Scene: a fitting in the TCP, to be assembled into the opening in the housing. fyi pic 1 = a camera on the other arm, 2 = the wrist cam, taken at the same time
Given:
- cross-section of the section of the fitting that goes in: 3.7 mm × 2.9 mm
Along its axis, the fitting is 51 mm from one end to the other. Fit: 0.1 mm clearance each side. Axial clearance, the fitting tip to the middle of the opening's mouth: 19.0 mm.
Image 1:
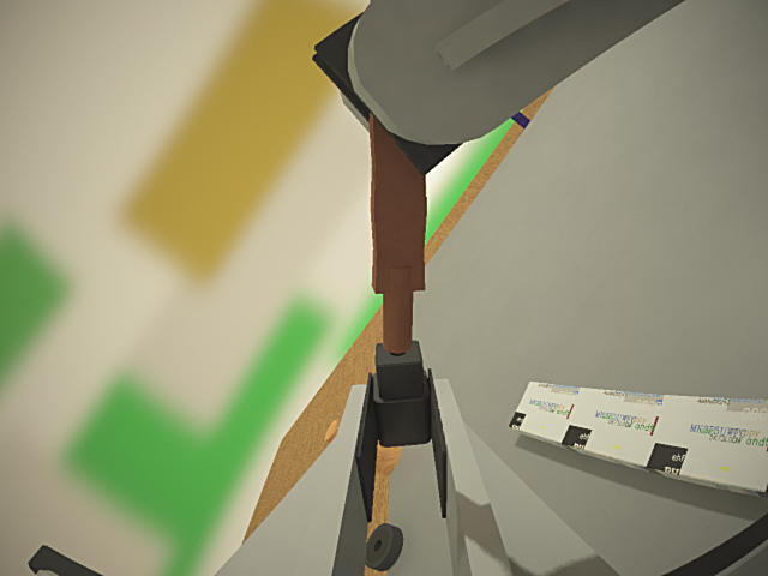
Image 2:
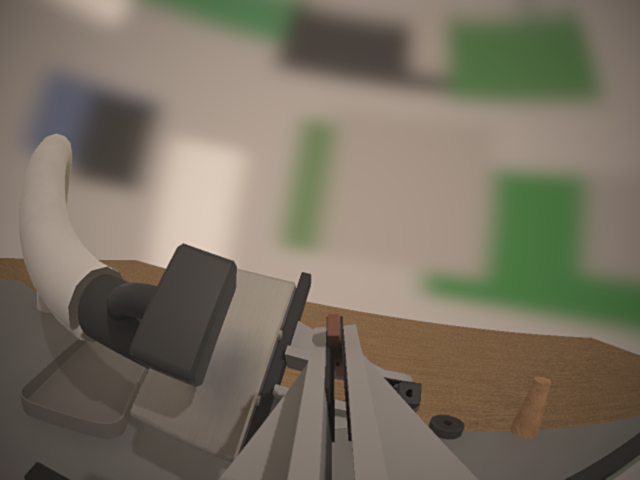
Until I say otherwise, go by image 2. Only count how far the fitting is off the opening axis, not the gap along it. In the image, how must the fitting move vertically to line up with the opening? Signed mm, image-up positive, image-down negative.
-6 mm
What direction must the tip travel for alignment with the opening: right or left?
Right
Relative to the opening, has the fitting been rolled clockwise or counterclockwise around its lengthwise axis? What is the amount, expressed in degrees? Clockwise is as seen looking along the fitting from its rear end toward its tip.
Hard to tell from this view: probably between 3° counterclockwise and 32° counterclockwise. A closer look or another angle would help.
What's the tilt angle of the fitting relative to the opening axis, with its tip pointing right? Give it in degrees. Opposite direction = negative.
1
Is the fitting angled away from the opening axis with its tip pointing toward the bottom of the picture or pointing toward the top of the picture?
Up
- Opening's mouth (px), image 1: [397, 351]
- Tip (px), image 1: [397, 346]
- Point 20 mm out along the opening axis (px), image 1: [391, 268]
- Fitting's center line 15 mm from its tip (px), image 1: [398, 230]
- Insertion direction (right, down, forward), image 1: [0.09, 0.93, 0.35]
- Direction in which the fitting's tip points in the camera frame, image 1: [0.01, 0.94, 0.35]
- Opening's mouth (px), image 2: [409, 393]
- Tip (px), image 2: [340, 372]
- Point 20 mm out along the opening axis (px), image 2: [419, 381]
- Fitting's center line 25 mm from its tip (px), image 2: [338, 355]
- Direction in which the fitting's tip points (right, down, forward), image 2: [0.10, 0.62, 0.78]
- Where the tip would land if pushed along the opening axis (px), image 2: [341, 385]
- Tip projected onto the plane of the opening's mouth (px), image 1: [405, 449]
